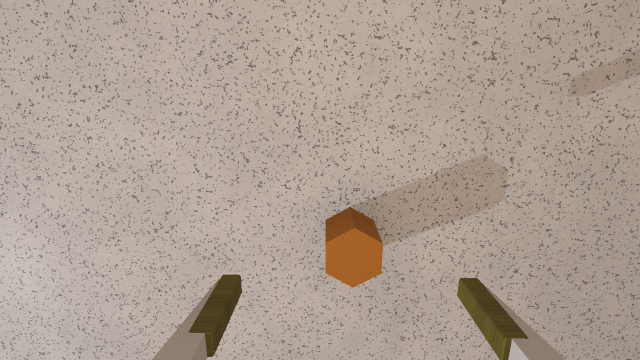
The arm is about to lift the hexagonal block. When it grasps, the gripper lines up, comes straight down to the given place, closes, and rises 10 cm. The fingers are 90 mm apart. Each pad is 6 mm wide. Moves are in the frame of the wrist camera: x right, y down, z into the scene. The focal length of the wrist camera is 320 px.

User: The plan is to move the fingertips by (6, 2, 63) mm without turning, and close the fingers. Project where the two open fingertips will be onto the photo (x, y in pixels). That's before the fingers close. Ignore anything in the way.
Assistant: (277, 254) and (424, 255)

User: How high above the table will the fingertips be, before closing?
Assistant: 17 mm

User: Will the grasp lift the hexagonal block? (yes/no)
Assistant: yes

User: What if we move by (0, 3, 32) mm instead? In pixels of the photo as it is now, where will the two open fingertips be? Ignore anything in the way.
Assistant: (256, 269) and (431, 272)

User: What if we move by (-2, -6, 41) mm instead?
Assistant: (256, 248) and (421, 250)
